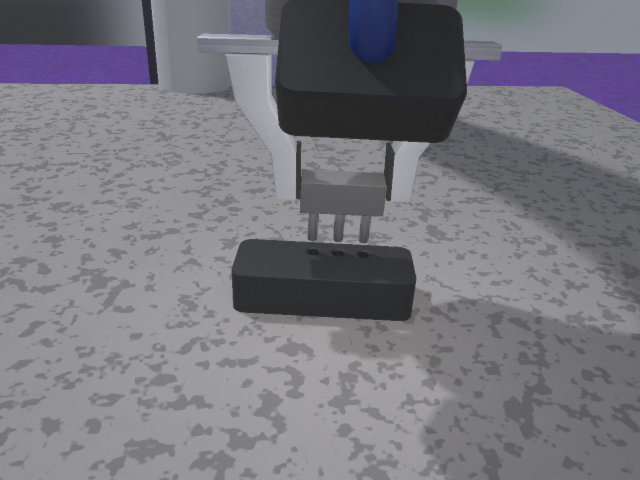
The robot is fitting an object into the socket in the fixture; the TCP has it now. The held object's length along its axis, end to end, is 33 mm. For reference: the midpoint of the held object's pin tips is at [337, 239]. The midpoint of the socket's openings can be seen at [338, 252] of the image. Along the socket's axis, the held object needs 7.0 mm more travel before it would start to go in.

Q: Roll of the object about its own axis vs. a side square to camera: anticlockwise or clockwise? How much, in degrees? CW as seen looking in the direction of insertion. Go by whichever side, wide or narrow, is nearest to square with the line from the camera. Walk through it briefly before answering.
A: Across its bottom, its midline runs from [307, 238] to [367, 240]
Square to the camera, that would run from [307, 236] to [367, 242]
So it's rolled about 5° anticlockwise
Answer: Anticlockwise, 5°

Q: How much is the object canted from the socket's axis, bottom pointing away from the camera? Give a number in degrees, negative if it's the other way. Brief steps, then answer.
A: Bottom at [337, 239]
30 mm back along its center line: [343, 182]
If it were straight, that would be at [341, 180]
The difference has a component of 2.2 px nearer to the camera
At about 0.88 px/mm, that's 2.2 / 0.88 = 2.5 mm
Its rear end leans asin(2.5 / 30) = 5° that way, so its bottom points further from the camera
Answer: 5

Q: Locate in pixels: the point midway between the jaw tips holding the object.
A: [342, 194]

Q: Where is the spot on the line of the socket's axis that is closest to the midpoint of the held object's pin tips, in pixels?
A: [339, 239]

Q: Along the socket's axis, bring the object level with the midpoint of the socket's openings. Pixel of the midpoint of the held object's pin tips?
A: [337, 252]
